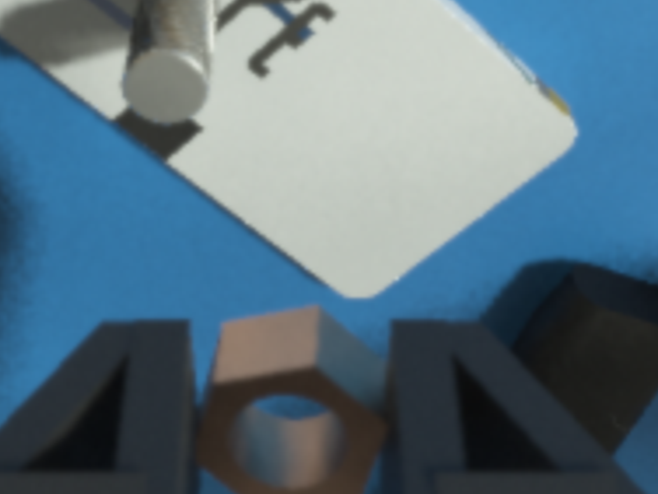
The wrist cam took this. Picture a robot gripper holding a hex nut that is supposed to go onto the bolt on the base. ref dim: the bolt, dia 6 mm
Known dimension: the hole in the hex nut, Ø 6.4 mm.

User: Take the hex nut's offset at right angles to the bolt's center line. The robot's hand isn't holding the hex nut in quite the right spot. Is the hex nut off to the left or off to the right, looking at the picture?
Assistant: It's off to the right.

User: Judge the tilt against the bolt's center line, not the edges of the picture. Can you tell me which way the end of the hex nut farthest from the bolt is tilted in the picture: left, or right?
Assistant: Left

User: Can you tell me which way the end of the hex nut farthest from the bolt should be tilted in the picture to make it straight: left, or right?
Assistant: Right

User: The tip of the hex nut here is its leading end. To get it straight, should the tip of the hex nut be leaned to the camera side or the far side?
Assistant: Lean it 4° to the camera side.

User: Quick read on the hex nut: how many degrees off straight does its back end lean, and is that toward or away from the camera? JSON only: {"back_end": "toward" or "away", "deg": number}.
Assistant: {"back_end": "toward", "deg": 4}

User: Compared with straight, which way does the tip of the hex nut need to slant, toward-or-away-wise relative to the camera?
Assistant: Toward the camera

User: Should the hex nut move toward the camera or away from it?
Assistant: toward
